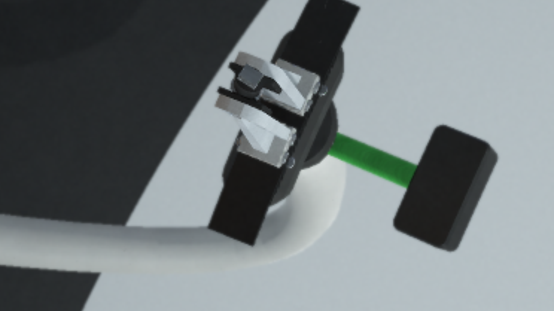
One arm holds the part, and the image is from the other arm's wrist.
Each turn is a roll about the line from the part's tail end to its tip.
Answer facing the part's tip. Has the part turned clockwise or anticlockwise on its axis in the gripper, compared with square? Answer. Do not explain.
Clockwise

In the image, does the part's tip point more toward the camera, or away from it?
Toward
